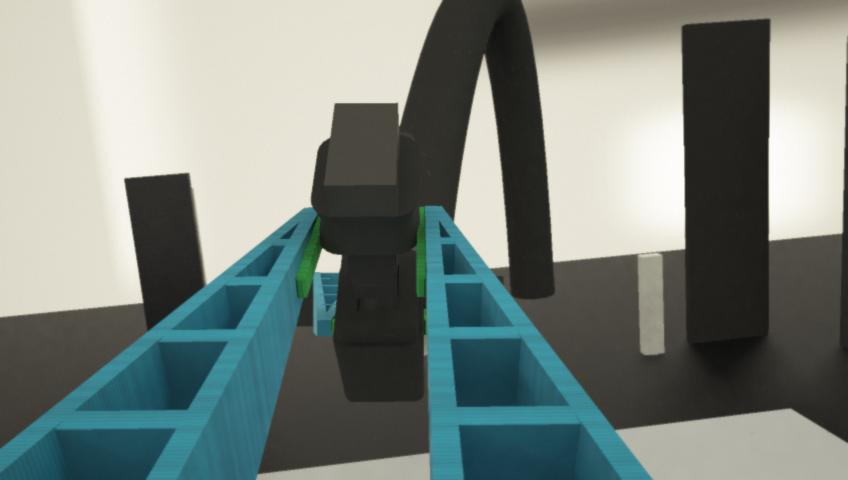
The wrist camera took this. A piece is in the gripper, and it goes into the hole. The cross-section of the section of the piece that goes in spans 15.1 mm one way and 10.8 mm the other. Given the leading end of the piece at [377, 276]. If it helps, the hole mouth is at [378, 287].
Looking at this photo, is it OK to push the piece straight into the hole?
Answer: Yes. It's lined up and straight, so slide it straight in.

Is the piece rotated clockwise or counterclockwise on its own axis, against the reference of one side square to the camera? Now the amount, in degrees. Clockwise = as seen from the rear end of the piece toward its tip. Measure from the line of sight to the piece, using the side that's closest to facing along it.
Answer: 7 deg clockwise

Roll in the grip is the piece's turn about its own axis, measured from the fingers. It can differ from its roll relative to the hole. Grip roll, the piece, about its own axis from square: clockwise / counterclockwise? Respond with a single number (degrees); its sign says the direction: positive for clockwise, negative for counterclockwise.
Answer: 0

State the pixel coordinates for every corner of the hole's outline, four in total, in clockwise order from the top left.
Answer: [359, 265], [398, 265], [397, 310], [356, 311]

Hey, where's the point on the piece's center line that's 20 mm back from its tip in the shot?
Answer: [372, 227]

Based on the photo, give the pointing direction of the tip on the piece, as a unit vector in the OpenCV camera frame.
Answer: [0.00, 0.63, 0.77]

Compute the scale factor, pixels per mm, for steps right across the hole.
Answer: 3.6

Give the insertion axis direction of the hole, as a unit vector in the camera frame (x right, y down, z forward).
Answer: [0.00, 0.63, 0.77]

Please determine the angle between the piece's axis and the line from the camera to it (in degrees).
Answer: 37

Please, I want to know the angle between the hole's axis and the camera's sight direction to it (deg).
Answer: 36

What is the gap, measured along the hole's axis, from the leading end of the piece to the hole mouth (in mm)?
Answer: 5.2

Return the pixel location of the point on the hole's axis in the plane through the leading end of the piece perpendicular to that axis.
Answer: [377, 276]

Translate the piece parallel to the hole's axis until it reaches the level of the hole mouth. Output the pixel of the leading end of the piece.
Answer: [378, 287]

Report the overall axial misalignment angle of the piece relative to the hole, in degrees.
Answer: 0
